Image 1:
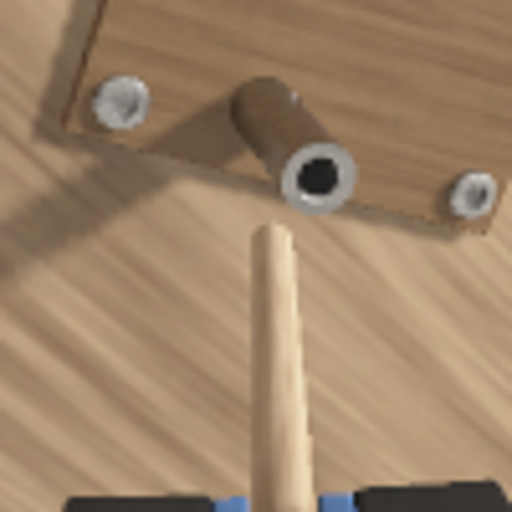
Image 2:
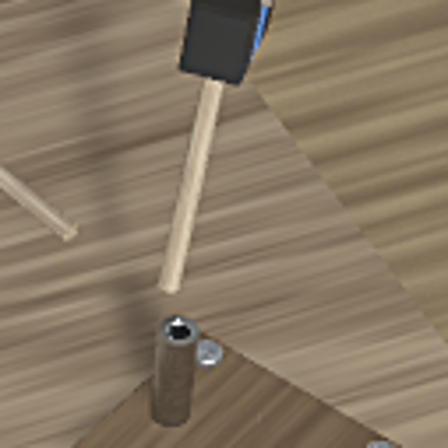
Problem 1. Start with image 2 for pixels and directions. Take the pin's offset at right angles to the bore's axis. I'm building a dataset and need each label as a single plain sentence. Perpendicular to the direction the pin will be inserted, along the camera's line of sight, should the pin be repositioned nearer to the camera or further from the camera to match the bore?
It should be repositioned nearer to the camera.
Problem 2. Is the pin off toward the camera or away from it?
away
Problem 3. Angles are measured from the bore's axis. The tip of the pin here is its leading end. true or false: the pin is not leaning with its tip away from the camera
true
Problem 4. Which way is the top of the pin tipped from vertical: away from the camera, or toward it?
away
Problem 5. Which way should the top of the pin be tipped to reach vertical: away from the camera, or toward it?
toward
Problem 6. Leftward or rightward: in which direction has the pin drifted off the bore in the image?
Leftward
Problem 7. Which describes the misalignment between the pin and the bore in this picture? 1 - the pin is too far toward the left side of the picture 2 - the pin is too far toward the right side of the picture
1
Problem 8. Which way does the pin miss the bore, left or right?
left
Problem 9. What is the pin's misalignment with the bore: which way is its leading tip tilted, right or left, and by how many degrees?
Left, 5 degrees
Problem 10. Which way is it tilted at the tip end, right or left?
left
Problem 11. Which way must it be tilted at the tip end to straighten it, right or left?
right
